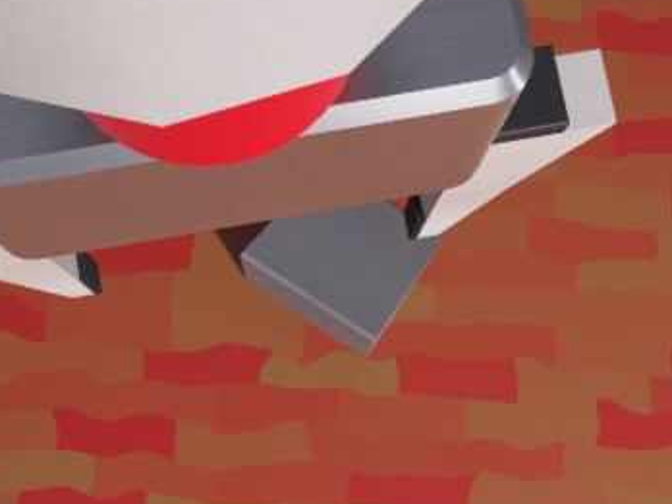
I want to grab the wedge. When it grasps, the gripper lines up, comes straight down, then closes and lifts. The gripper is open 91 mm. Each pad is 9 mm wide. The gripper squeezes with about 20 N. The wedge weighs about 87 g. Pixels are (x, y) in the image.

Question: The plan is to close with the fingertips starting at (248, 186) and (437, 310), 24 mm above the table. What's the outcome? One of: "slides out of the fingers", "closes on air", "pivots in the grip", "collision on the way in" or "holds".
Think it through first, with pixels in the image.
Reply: Way in: clear.
The fingers overlap it by 7 mm from their tips.
Width at the pads: 59 mm
Once gripped, the pads press on it head-on.
Weight: about 87 g
Center of mass: (335, 269), 7 mm horizontally from the middle of where it's gripped
The pads can hold that.
Answer: holds
